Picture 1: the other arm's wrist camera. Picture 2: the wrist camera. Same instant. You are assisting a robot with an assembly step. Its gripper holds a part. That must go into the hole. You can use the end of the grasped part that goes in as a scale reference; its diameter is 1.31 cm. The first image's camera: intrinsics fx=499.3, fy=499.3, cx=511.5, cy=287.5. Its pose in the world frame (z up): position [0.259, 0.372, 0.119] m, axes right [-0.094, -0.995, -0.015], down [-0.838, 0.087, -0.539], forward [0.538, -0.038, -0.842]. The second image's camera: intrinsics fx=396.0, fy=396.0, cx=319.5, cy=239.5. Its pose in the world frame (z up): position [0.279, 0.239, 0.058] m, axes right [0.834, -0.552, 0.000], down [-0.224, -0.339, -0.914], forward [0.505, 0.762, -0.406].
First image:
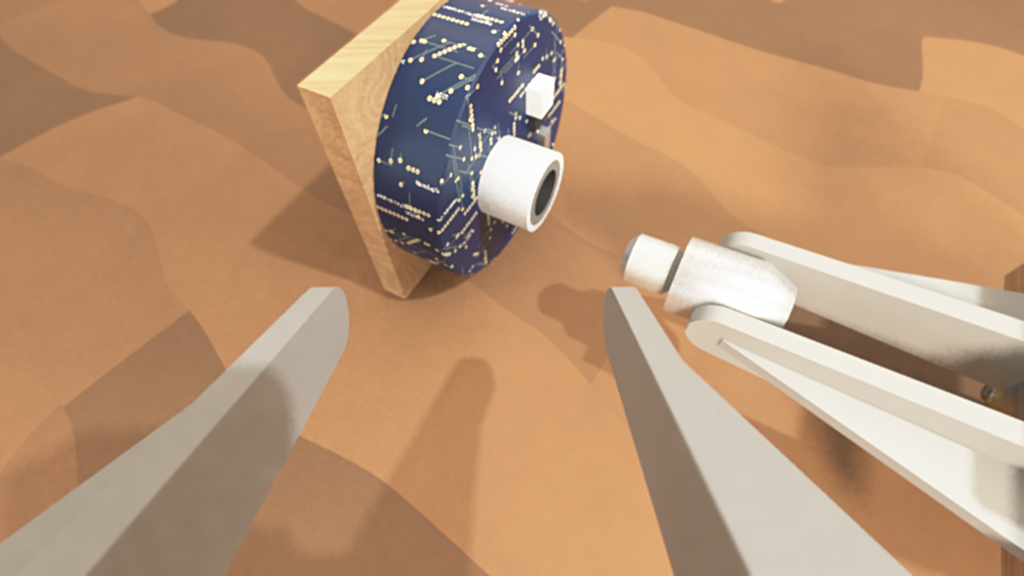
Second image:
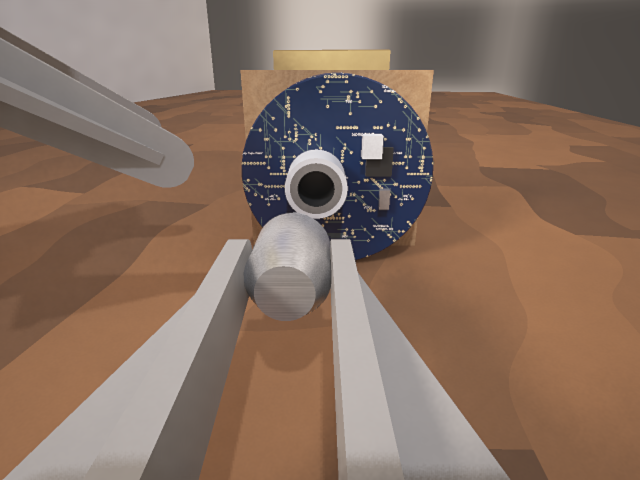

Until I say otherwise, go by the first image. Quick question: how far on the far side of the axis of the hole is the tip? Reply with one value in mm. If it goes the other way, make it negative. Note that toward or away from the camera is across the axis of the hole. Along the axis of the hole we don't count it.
0
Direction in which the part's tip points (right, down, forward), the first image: [-0.87, -0.37, 0.32]
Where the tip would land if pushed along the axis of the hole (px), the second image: (300, 203)
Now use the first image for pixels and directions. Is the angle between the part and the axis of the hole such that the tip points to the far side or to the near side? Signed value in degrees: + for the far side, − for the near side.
3
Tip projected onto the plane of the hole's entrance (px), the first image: (535, 219)
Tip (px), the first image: (626, 255)
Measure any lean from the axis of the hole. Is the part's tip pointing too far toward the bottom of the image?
Yes
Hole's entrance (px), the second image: (316, 189)
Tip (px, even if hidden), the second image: (297, 231)
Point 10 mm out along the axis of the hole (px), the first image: (578, 205)
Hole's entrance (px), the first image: (545, 193)
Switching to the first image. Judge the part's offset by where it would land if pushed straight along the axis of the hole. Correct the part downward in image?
No
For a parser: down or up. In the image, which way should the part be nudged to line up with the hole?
up
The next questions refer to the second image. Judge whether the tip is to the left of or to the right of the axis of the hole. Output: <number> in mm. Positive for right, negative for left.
-5
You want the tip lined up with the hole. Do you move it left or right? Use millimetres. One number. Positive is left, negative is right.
-5
